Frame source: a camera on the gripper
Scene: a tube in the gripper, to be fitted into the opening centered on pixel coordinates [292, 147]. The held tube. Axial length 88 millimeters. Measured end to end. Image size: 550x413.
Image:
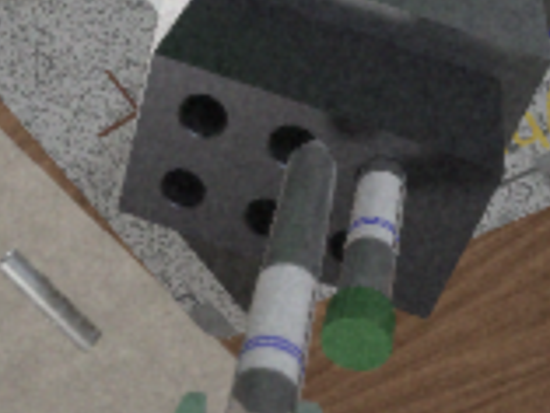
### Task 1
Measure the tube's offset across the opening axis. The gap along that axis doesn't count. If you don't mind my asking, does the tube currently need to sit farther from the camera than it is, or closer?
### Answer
farther

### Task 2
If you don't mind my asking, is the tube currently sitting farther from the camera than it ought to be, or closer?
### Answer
closer

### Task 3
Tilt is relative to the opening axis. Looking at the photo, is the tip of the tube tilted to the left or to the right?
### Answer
To the left.

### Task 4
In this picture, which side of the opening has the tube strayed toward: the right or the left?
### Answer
It has strayed toward the right.

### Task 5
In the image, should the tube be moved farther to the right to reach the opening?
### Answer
No

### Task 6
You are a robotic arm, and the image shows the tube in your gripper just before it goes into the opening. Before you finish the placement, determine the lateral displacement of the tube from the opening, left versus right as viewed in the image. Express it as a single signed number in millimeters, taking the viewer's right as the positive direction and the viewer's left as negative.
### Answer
+4.4 mm
